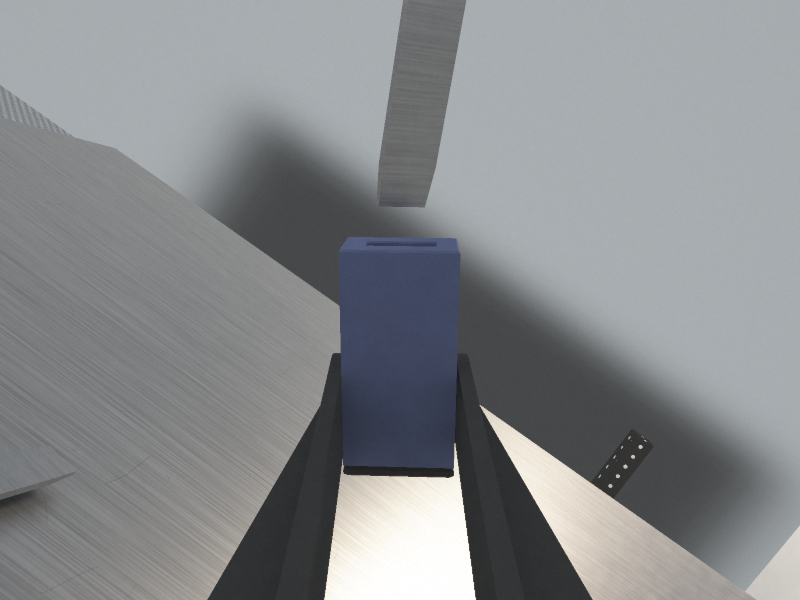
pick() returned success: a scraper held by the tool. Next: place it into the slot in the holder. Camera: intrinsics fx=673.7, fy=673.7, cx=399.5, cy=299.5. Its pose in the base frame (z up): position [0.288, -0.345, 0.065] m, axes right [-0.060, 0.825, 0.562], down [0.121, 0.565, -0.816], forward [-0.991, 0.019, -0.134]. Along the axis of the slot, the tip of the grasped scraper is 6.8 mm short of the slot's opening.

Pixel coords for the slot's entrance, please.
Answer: [400, 243]
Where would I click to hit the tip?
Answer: [400, 206]
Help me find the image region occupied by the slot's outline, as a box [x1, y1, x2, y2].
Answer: [365, 241, 435, 246]
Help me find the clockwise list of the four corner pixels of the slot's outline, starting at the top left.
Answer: [367, 241], [435, 242], [435, 246], [365, 245]
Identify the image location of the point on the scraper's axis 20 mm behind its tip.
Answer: [418, 101]
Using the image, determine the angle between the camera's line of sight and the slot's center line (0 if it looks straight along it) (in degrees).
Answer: 78 degrees
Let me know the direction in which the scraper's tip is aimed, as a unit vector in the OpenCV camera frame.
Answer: [-0.16, 0.91, 0.39]
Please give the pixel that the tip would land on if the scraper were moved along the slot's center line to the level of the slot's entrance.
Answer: [400, 240]
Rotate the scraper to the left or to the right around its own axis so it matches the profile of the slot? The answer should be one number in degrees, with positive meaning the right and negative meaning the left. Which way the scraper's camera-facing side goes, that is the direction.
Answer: -30
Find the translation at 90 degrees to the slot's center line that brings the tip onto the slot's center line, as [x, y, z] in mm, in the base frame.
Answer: [3.2, 0.5, -0.3]
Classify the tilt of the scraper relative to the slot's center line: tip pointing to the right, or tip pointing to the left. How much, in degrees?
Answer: left, 9 degrees
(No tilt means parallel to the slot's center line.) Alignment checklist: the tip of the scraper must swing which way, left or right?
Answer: right
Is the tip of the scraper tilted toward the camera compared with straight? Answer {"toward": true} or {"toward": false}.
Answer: {"toward": false}
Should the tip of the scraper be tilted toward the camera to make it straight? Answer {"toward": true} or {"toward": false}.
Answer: {"toward": true}
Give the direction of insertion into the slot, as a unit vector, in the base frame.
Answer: [-0.16, 0.54, -0.82]
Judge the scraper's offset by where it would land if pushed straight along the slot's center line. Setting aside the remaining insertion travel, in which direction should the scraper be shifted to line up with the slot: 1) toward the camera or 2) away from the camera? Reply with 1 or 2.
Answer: 1
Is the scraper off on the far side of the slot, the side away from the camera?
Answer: Yes
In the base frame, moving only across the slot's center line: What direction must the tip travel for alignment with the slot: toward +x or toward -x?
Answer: +x
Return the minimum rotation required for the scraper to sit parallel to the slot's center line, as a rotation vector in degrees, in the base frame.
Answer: [9, -4, -5]
